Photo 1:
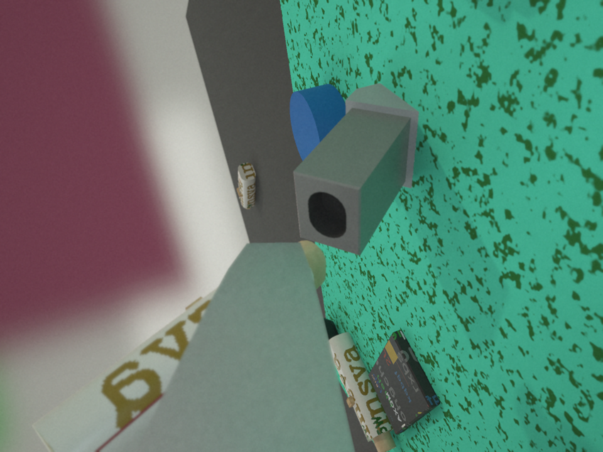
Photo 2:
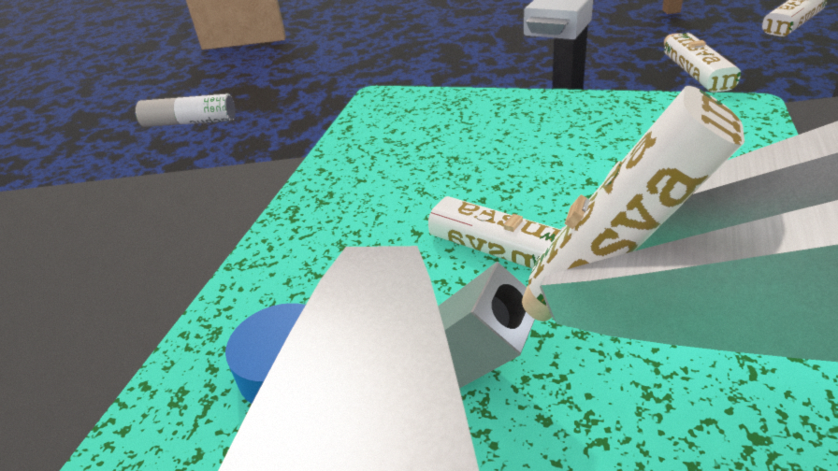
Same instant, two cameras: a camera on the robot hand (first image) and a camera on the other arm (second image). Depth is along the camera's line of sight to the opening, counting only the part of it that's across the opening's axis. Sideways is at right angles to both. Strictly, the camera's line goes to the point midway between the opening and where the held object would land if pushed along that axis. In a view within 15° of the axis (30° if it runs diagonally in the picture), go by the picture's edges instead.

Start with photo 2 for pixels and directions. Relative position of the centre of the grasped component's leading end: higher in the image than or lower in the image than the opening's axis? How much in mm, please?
Lower, 3.1 mm
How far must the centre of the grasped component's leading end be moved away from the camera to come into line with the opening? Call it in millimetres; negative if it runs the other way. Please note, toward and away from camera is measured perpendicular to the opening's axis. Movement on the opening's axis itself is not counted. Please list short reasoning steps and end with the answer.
Photo 2: leading end at [538, 302], opening at [509, 305]
Photo 1: leading end at [311, 261], opening at [327, 215]
Let g be the gap along the axis, d the offset away from photo 2's camera, and s the offset downward in photo 2
s ≈ 3.1 mm
In photo 2 it looks 6.0 mm out along the axis: 0.74 g + 0.68 d - 0.01 s = 6.0
In photo 1 it looks 10.1 mm out along the axis: 0.73 g - 0.68 d - 0.07 s = 10.1
Solving: g = 11.1 mm, d = -3.2 mm
Answer: 3.2
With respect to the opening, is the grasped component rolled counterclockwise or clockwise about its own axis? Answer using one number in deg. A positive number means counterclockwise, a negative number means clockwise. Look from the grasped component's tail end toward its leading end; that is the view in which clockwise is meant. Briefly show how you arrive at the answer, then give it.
Across its leading end, its midline runs from [524, 293] to [551, 311]
Matched to the opening, that would run from [524, 293] to [551, 311]
So it's rolled about 0°
Answer: 0
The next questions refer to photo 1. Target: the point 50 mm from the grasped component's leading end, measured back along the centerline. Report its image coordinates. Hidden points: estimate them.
[108, 433]
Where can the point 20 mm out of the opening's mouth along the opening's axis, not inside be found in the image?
[283, 273]
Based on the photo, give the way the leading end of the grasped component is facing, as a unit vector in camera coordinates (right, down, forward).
[0.63, -0.47, 0.62]
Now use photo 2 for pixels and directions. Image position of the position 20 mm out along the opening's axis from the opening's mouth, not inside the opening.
[563, 270]
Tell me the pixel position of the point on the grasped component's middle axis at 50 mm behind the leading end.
[686, 143]
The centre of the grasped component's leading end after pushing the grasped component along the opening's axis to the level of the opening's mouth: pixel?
[508, 321]
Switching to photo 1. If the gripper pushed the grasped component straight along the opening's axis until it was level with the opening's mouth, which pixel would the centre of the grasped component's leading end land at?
[333, 231]
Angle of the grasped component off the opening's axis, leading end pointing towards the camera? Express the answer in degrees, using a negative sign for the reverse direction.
0
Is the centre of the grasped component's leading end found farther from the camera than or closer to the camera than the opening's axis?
Farther
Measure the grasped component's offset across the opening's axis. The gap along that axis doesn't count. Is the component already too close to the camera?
No
